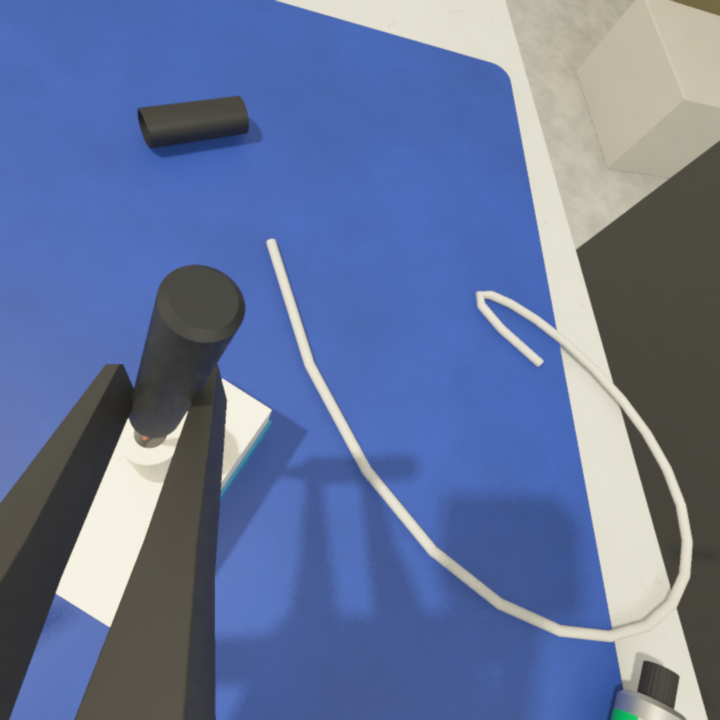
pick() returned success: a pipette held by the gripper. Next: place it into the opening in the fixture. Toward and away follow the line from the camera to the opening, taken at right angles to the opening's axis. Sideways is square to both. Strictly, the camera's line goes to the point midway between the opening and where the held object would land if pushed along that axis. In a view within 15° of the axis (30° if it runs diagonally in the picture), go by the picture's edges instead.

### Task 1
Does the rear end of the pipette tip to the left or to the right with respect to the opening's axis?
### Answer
right
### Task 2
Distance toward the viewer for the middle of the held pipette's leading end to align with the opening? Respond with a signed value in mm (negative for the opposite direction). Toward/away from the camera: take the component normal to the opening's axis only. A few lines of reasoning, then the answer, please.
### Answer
Tip at (145, 437), opening at (150, 432)
Gap along the axis ≈ 6.1 mm
Pushed straight in, it lands at (149, 443)
Its miss has a component of 9.1 px toward the viewer
Scale that way ≈ 4.25 px/mm
Offset = 9.1 / 4.25 = 2.1 mm
Answer: -2.1
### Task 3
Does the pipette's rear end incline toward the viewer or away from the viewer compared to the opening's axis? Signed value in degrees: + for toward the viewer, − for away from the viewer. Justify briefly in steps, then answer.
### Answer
Tip at (145, 437)
50 mm back along its center line: (179, 356)
If it were straight, that would be at (95, 344)
The difference has a component of 39.9 px toward the viewer
At about 7.13 px/mm, that's 39.9 / 7.13 = 5.6 mm
Its rear end leans asin(5.6 / 50) = 6° that way, so its tip points away from the viewer
Answer: +6
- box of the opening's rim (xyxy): [133, 417, 167, 448]
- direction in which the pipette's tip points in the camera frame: [-0.44, 0.34, 0.83]
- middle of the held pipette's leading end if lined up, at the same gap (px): (147, 425)
